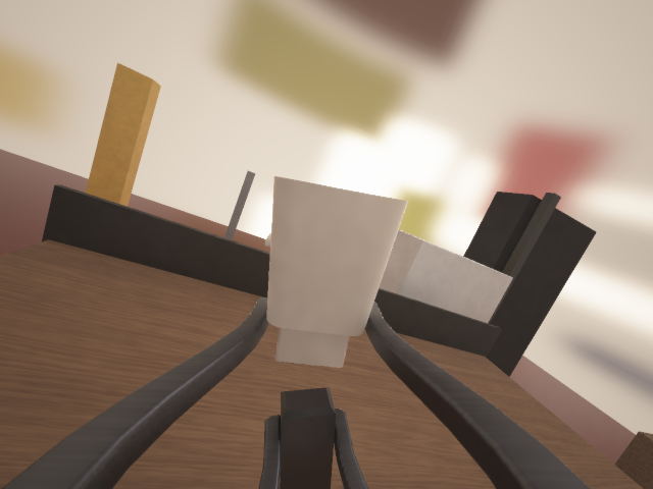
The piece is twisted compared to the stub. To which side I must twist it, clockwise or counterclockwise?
Counterclockwise

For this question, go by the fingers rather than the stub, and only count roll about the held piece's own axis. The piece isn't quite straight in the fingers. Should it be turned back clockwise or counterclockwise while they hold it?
It should be turned back clockwise, 4 degrees.

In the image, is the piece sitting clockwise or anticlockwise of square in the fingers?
anticlockwise

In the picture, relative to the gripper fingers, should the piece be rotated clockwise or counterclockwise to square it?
It should be rotated clockwise.

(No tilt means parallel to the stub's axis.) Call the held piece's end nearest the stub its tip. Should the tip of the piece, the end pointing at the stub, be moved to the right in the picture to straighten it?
Yes

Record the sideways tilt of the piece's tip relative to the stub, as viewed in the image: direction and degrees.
Left, 8°

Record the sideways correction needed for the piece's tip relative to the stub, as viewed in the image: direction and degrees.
Right, 8°

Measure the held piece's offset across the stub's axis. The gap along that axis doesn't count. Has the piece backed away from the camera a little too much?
Yes
